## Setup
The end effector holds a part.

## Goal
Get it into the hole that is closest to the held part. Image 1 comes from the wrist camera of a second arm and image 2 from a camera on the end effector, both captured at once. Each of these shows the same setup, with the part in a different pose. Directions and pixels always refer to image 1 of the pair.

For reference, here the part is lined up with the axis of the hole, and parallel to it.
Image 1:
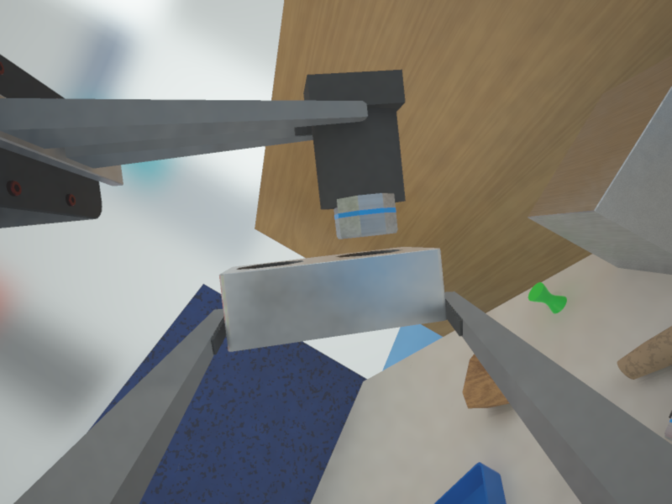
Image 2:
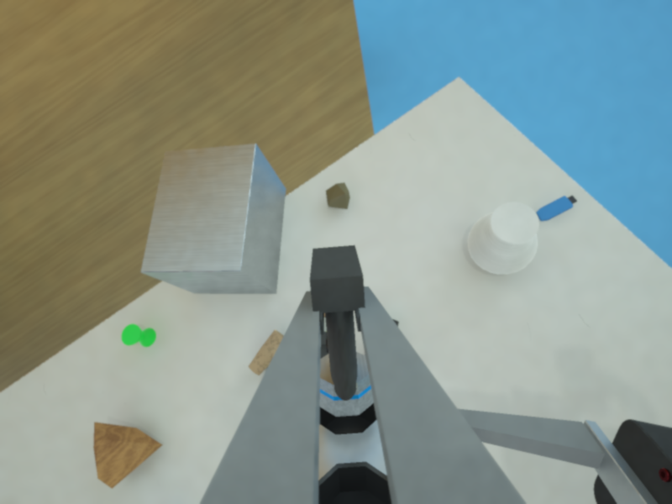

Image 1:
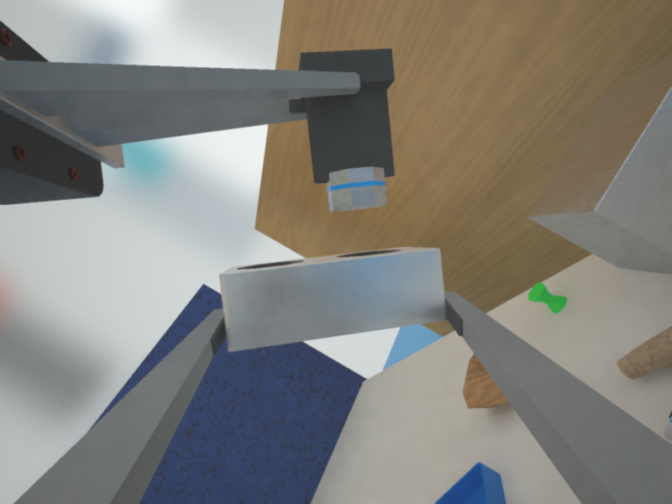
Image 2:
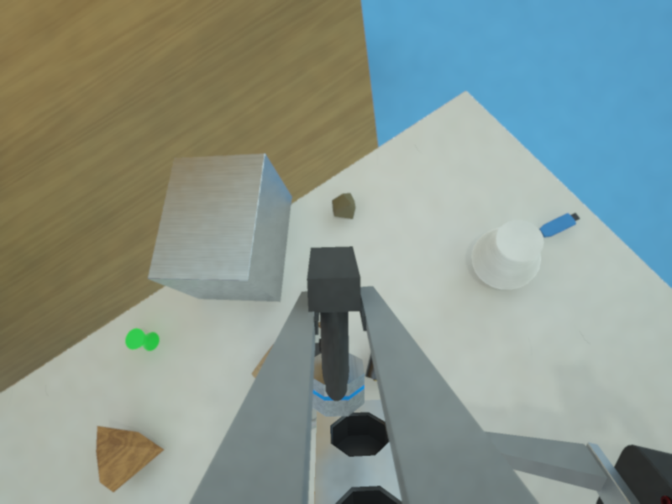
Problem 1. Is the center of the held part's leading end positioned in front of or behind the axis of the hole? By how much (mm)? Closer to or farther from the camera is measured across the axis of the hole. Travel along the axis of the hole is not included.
9.0 mm behind
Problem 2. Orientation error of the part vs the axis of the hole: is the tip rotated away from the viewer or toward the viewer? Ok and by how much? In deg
2 degrees away
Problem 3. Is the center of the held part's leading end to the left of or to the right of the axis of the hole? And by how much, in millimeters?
2.5 mm left
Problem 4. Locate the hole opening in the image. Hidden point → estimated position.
(368, 253)
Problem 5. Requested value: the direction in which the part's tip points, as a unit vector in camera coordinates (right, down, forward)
[0.11, 0.99, 0.07]

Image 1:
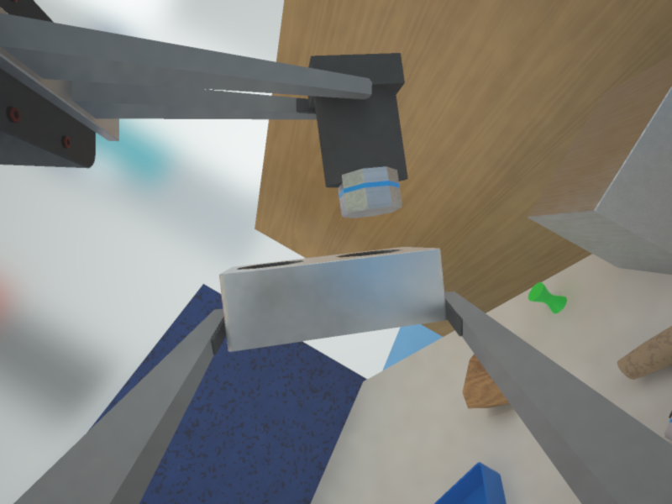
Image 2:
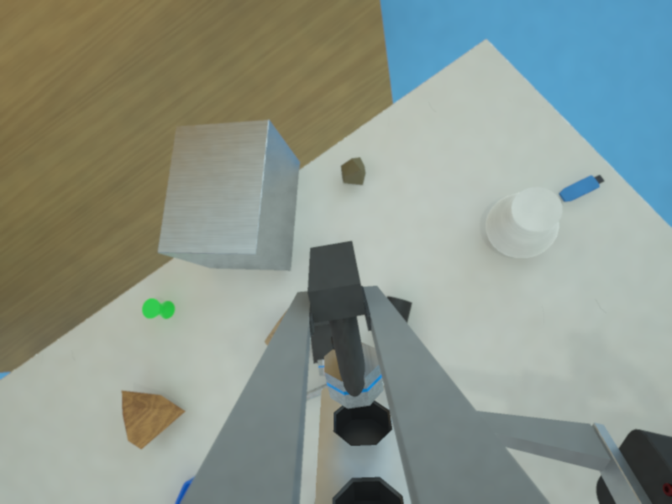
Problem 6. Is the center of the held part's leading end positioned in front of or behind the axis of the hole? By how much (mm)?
2.3 mm behind
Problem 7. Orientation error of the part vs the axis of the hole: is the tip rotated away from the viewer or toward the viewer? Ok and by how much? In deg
5 degrees toward
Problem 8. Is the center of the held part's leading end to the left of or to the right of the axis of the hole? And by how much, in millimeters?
2.9 mm right
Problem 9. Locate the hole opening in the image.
(368, 253)
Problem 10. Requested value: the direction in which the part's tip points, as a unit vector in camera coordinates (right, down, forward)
[0.13, 0.99, -0.04]

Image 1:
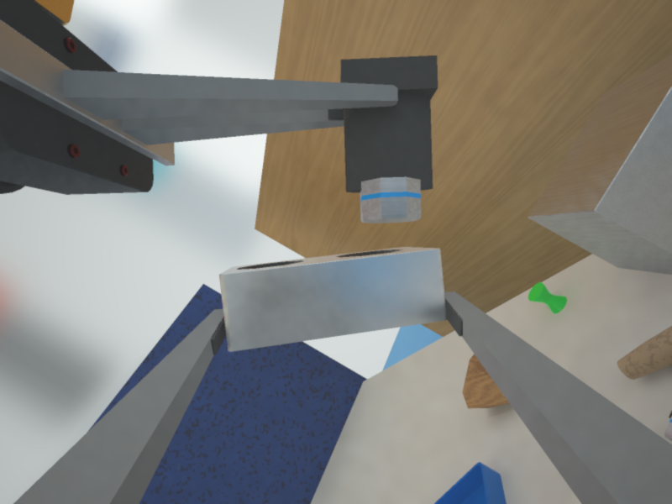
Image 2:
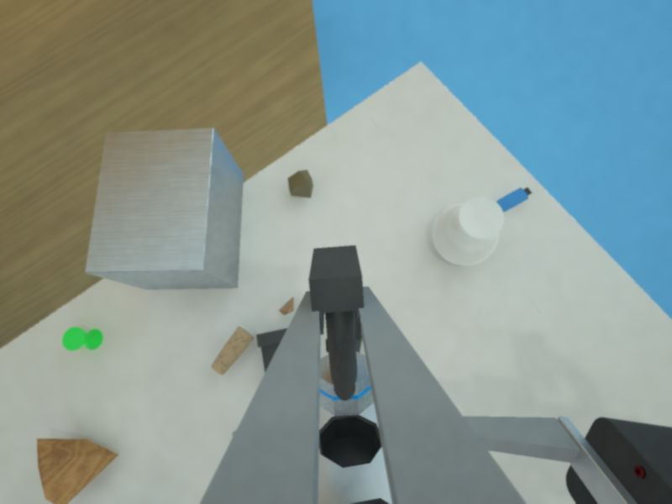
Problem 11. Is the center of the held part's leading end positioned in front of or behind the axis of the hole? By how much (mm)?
1.9 mm behind
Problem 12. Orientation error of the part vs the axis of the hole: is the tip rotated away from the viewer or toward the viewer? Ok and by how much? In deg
3 degrees toward
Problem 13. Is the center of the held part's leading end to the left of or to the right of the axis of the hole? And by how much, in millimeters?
9.9 mm right
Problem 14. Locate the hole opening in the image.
(368, 253)
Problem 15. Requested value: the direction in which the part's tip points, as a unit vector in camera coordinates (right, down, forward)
[0.03, 1.00, 0.01]

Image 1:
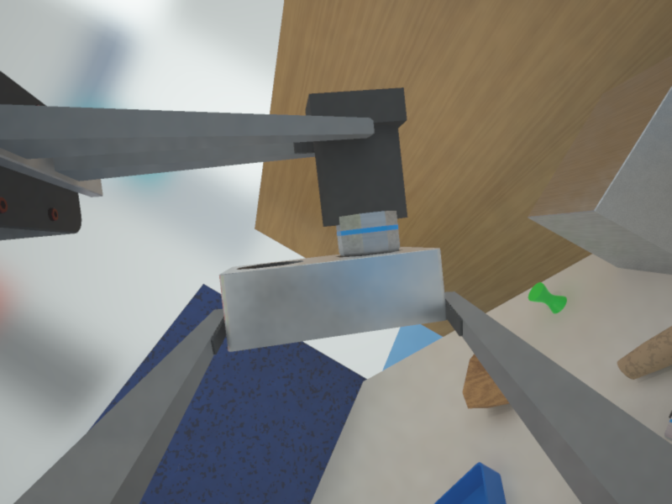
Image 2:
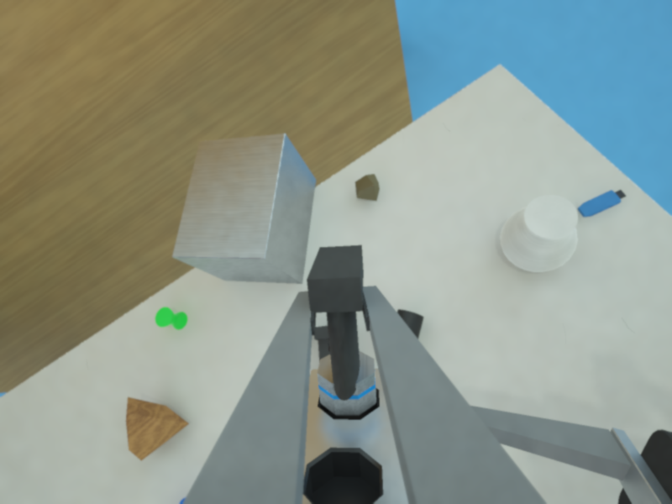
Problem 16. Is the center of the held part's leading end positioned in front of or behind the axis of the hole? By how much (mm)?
0.1 mm behind
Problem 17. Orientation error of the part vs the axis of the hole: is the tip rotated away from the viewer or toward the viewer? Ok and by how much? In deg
0 degrees
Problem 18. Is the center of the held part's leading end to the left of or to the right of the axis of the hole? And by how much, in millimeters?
0.3 mm right
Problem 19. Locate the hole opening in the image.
(368, 253)
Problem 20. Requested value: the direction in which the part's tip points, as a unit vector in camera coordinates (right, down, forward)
[0.11, 0.99, 0.04]

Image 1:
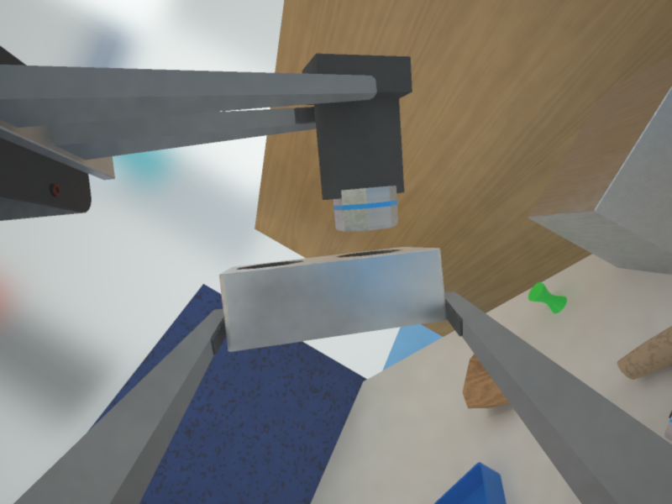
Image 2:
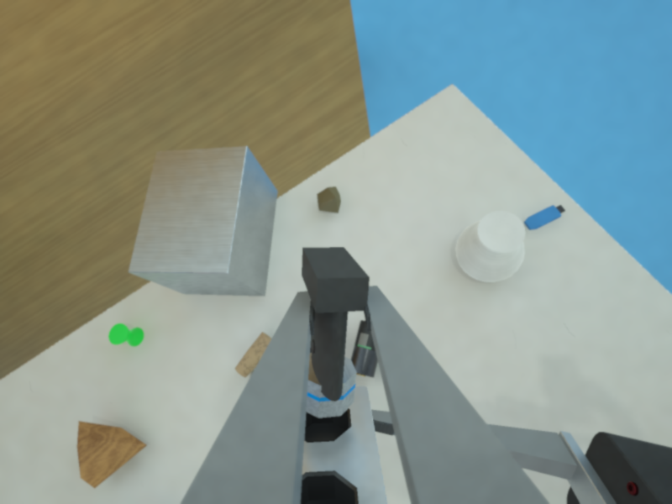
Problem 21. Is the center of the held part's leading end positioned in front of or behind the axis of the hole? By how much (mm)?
2.2 mm in front
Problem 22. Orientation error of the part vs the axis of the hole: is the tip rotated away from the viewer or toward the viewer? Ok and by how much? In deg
6 degrees away
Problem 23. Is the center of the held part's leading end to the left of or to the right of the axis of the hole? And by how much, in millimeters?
0.4 mm right
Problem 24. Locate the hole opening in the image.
(368, 253)
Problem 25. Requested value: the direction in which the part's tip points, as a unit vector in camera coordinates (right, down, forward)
[0.09, 0.98, 0.15]
